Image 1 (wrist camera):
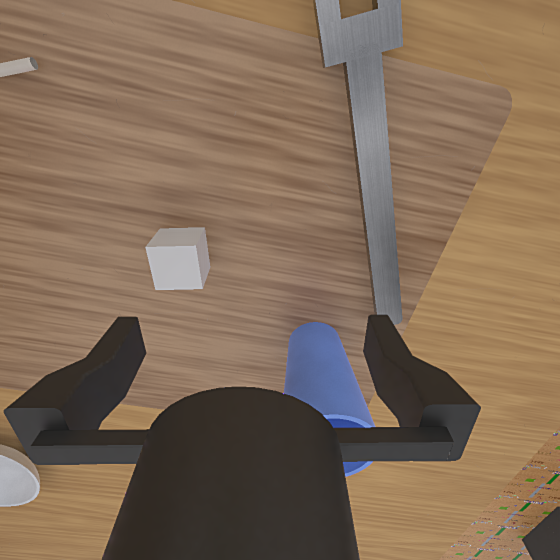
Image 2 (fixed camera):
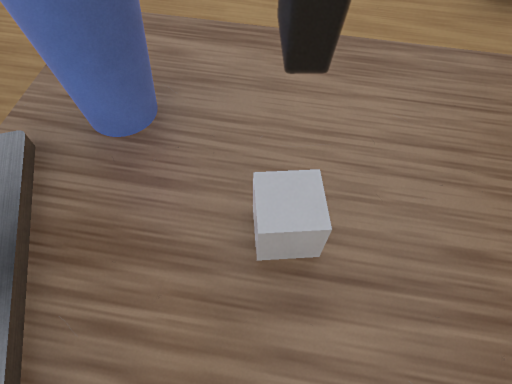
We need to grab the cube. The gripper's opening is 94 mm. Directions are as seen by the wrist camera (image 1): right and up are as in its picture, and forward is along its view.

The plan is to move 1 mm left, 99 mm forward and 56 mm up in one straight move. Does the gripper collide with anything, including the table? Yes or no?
Yes

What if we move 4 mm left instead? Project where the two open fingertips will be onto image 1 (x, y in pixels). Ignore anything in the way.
(133, 336) and (357, 334)

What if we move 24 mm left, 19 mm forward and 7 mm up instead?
(107, 315) and (305, 313)

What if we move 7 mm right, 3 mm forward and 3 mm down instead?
(161, 342) and (380, 340)

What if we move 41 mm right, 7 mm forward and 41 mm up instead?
(241, 241) and (453, 240)

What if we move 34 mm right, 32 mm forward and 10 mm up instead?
(232, 307) and (415, 305)

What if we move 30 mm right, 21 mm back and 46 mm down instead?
(204, 471) and (463, 469)

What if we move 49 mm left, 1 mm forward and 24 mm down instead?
(26, 392) and (248, 390)
